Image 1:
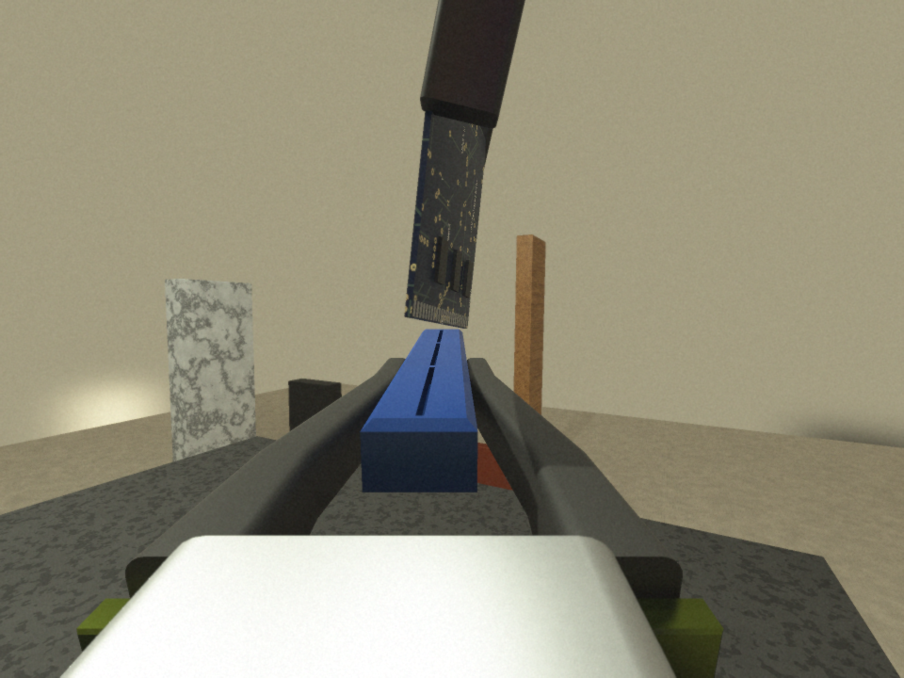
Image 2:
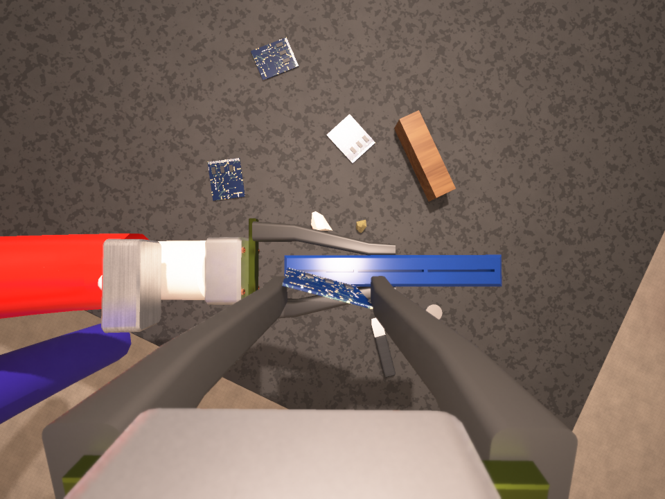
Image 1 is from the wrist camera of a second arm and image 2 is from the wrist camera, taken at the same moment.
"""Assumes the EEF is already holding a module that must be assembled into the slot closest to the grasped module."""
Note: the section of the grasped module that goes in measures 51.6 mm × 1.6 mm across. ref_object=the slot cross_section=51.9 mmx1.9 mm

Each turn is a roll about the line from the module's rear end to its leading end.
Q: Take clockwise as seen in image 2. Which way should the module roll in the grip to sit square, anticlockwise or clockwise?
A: anticlockwise
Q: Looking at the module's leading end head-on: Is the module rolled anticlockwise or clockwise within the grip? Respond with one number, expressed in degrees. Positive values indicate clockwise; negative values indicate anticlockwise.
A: -17
